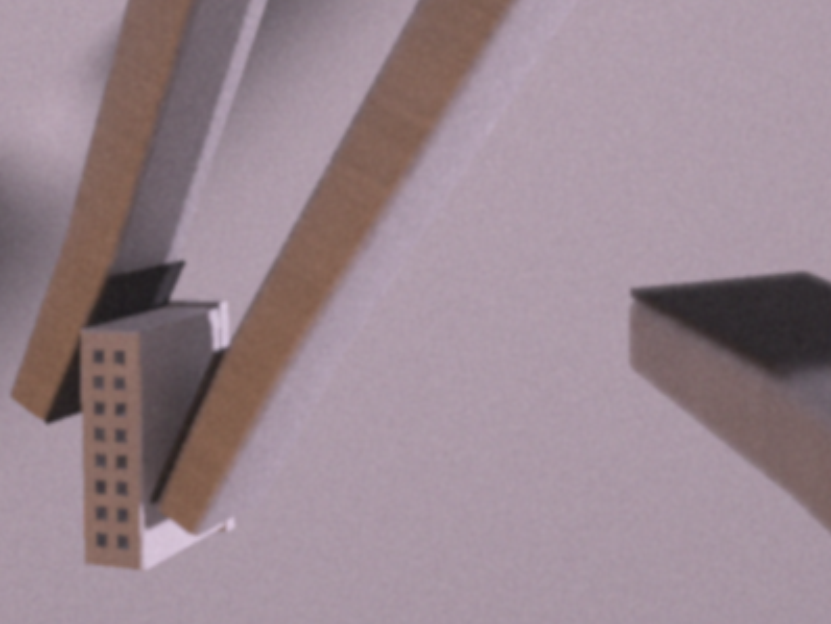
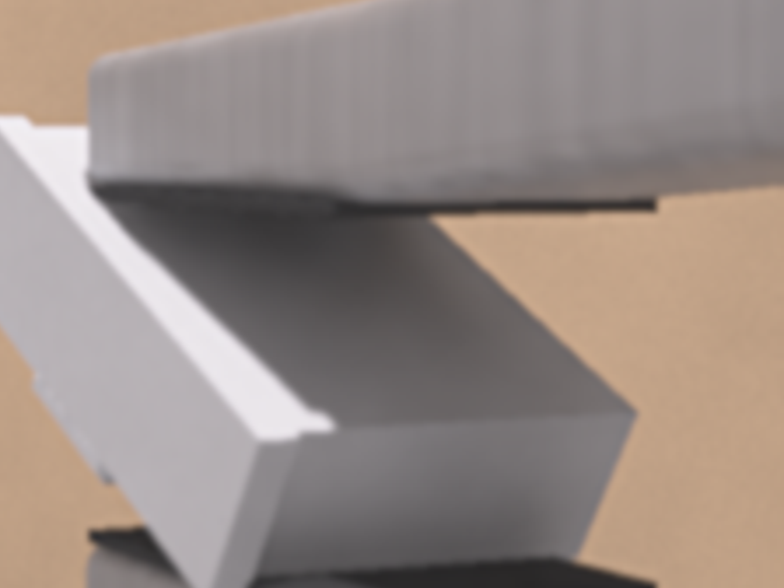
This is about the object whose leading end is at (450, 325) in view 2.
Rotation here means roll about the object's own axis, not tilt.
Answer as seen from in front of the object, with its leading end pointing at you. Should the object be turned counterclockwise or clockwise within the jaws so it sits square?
Clockwise
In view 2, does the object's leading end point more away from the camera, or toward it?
Away
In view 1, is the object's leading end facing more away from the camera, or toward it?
Toward
